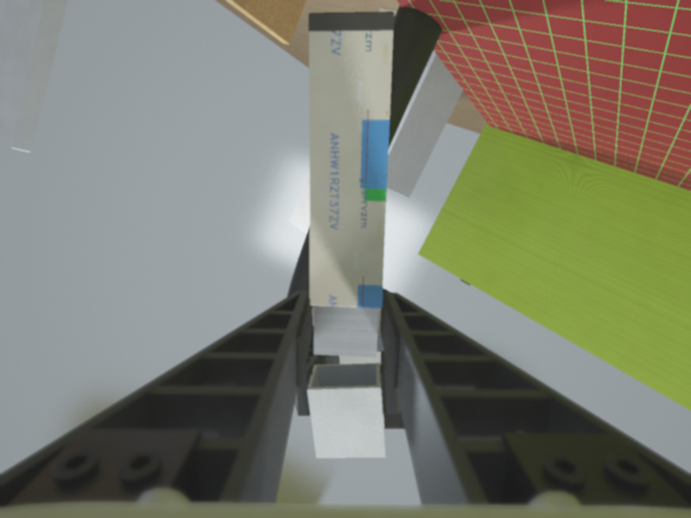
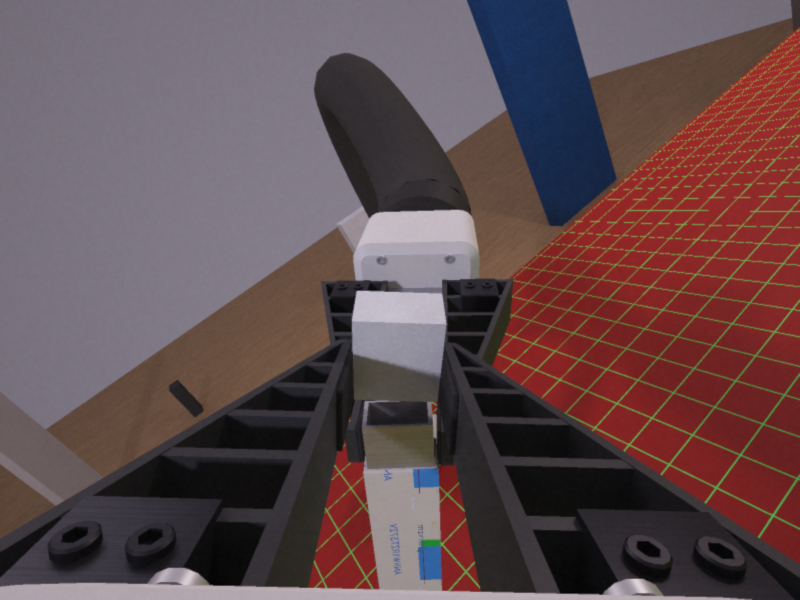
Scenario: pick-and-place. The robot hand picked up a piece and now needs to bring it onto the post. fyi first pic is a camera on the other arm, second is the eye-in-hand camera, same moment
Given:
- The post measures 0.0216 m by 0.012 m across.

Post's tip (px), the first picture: (346, 348)
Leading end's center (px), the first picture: (345, 375)
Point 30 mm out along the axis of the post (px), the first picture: (344, 423)
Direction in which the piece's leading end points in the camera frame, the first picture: [-0.09, -0.96, -0.28]
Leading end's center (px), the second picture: (396, 383)
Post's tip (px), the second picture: (397, 412)
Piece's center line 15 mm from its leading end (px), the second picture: (397, 346)
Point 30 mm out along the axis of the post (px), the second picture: (391, 330)
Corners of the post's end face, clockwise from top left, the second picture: (364, 401), (430, 398), (433, 424), (361, 427)
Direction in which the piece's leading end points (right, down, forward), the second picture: [-0.04, 0.84, 0.54]
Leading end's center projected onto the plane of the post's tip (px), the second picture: (397, 405)
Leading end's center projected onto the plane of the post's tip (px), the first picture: (345, 352)
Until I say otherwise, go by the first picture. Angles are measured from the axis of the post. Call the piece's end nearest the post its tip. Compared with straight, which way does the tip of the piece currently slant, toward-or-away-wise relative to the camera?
Toward the camera
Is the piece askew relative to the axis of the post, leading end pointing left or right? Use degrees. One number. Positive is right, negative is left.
-6
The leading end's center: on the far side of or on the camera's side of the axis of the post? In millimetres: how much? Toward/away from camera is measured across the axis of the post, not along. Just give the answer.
3 mm to the camera's side
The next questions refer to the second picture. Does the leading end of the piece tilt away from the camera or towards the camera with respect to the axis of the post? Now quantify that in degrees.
6° away
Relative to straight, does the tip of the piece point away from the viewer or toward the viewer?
away
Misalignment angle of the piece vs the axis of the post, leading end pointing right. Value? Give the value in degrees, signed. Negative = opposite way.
-5
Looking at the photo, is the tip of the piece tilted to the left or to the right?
To the left.
